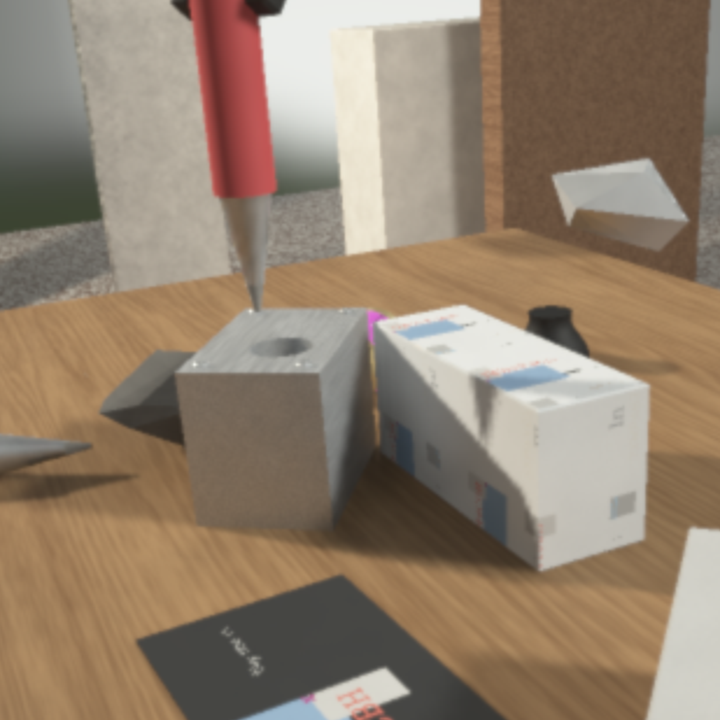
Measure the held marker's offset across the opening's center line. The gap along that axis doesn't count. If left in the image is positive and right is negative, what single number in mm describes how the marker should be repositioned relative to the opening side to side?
-5.5 mm
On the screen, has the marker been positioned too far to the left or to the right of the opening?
It has been positioned too far to the left.
